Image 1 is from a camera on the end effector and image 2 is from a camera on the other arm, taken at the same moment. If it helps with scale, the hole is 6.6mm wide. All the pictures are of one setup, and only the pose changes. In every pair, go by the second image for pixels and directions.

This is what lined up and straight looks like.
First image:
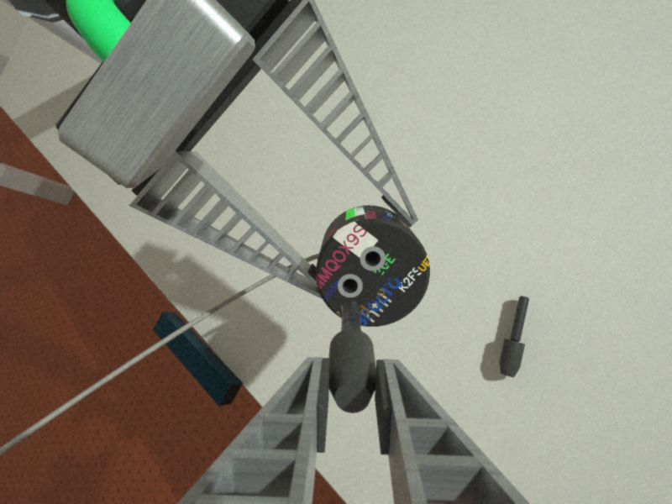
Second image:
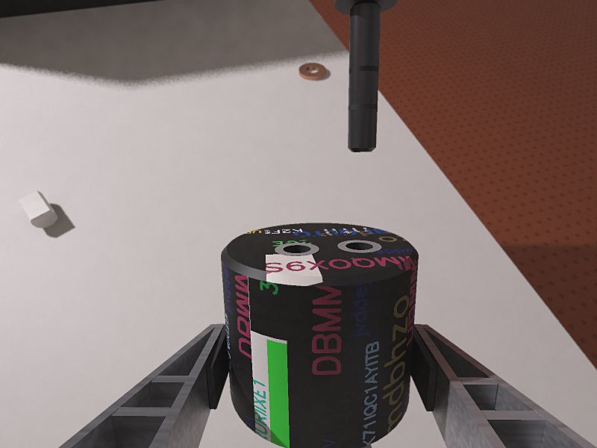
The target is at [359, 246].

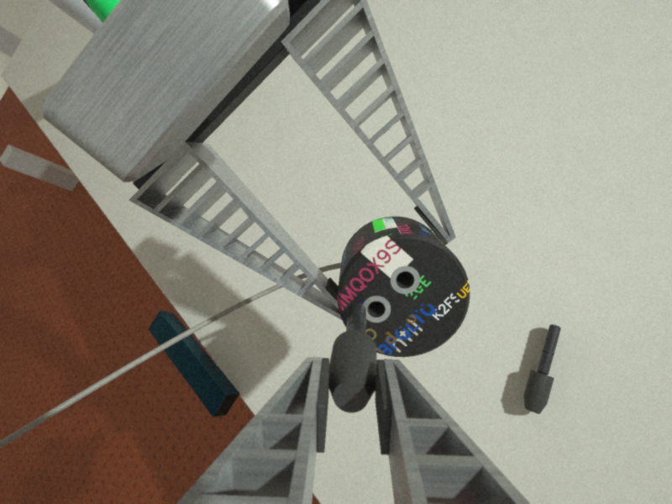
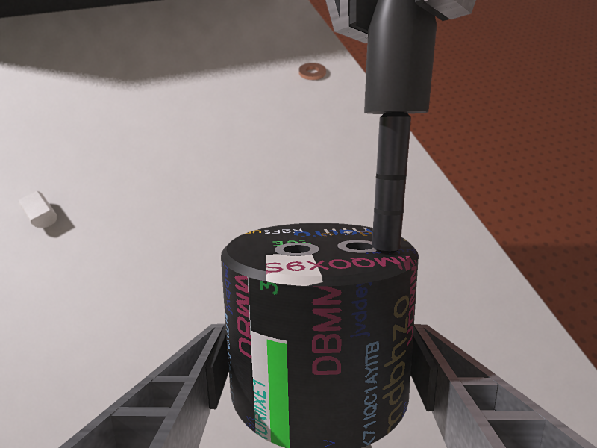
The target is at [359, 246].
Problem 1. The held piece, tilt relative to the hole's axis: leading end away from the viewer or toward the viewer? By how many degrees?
Away, 1.9 deg
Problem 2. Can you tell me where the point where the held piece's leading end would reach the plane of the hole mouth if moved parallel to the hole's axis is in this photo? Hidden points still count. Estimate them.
[385, 251]
